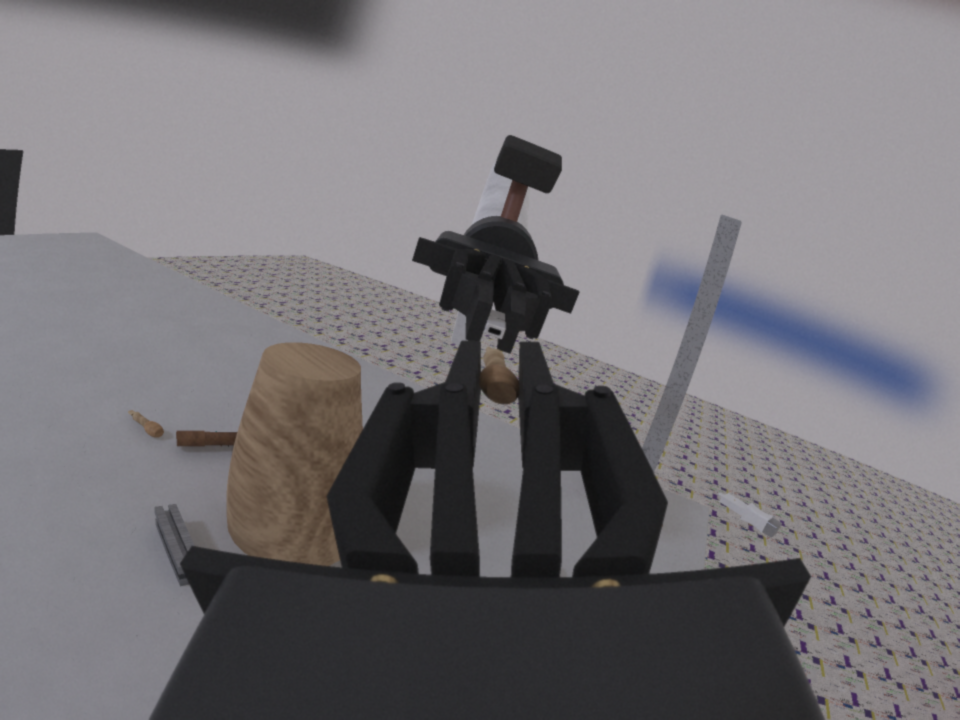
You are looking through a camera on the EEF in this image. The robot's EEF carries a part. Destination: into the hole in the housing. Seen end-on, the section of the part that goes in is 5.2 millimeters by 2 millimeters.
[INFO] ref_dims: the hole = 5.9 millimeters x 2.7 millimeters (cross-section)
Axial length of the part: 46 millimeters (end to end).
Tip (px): (492, 350)
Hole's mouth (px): (494, 331)
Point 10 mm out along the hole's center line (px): (494, 339)
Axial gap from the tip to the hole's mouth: 26.4 mm
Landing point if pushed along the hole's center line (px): (493, 329)
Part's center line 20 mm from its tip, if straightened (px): (491, 371)
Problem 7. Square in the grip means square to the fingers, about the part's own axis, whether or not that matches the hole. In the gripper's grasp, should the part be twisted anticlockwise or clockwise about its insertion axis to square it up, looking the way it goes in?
Anticlockwise
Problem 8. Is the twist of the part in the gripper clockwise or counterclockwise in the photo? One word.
clockwise
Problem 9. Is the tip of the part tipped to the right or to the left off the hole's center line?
Left
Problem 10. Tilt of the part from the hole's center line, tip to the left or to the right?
Left
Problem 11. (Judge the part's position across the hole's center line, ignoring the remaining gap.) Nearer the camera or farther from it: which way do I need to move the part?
Farther from it.
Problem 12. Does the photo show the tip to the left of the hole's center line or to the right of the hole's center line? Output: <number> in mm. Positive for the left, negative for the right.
0.8
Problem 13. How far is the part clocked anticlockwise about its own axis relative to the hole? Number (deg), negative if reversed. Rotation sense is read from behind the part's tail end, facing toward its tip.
-7.8
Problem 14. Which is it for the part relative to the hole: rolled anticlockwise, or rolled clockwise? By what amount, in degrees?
7.8° clockwise
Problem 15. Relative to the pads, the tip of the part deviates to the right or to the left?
Left
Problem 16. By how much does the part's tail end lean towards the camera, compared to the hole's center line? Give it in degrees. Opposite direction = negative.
4.8
